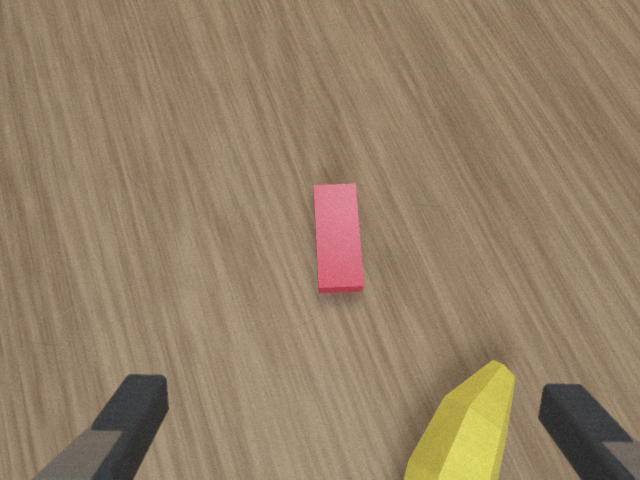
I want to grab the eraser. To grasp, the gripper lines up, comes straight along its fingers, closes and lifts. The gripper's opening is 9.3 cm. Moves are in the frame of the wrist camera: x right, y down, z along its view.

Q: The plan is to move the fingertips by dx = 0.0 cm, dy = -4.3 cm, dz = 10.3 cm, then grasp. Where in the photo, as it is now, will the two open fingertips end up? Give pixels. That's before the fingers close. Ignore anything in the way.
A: (239, 230) and (437, 234)

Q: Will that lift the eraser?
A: Yes
